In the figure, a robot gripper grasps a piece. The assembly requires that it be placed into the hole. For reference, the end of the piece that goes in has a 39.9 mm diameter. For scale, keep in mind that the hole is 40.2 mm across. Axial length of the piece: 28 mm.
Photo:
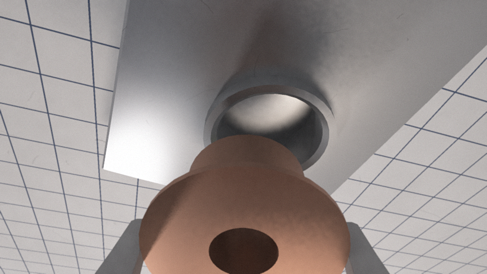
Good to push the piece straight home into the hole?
Not yet. Tilt the piece's tail end 13° away from the camera, pivoting on its leading end. Move the piece 8.9 mm right and 4.3 mm towards the camera. Then push it straight in.
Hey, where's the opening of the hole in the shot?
(269, 142)
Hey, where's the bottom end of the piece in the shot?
(246, 185)
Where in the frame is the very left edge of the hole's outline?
(216, 143)
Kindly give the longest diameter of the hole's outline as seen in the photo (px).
108
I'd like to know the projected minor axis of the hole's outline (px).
79
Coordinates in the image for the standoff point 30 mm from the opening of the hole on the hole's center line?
(274, 210)
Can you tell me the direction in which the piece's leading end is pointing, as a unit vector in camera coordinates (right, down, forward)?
[0.03, -0.47, 0.88]
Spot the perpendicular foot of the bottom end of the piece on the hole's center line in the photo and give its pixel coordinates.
(272, 177)
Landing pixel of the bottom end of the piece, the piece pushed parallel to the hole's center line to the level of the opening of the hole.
(246, 150)
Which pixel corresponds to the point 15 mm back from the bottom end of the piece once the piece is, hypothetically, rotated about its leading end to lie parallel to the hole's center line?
(245, 224)
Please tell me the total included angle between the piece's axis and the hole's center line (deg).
13
